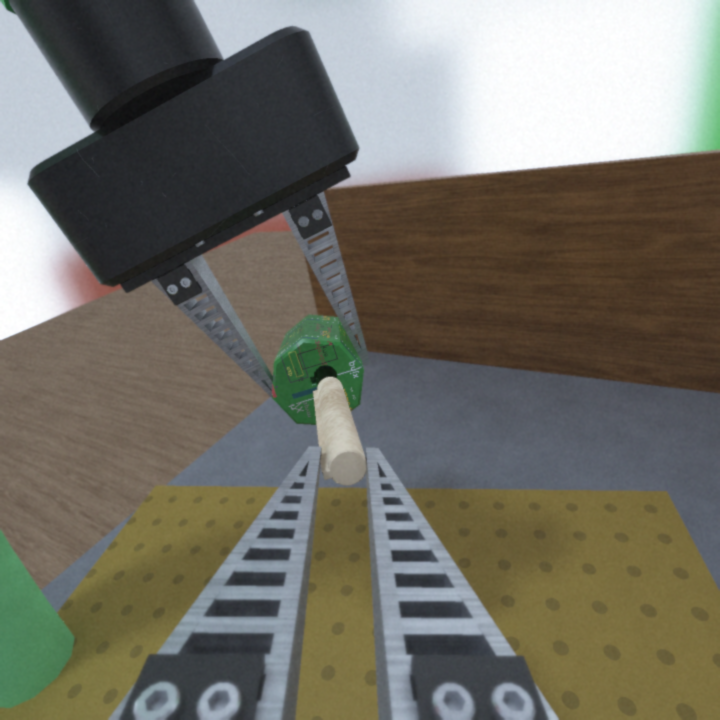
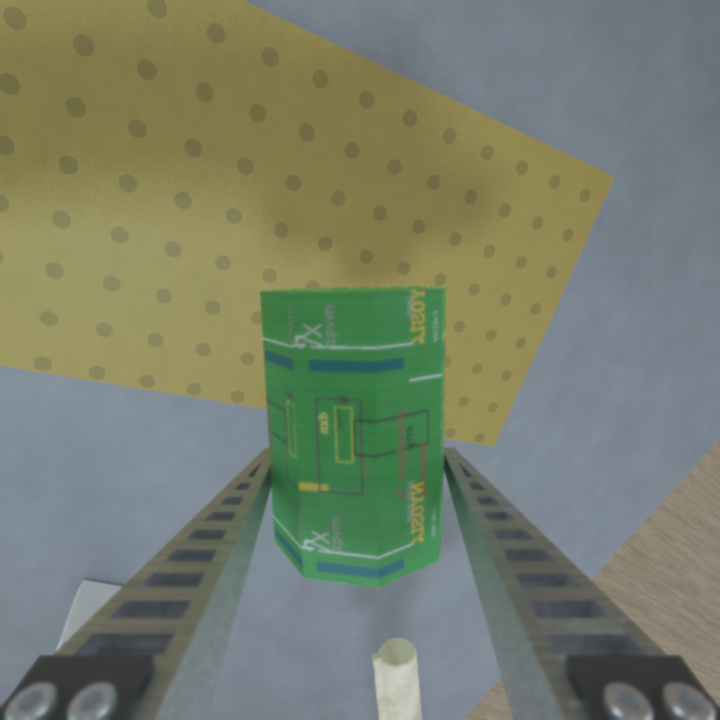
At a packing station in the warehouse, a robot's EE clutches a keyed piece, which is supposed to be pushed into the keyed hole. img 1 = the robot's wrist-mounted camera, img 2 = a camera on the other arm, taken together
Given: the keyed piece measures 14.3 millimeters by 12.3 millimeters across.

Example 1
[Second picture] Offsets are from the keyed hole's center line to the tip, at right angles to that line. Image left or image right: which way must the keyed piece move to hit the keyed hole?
Image left
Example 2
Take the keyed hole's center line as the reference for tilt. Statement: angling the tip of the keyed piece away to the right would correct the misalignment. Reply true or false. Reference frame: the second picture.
true
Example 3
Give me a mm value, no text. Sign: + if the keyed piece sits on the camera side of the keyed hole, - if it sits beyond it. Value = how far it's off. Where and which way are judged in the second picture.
3.9
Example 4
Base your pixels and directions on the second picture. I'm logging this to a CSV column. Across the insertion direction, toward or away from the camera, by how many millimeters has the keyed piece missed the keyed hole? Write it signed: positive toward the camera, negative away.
3.9
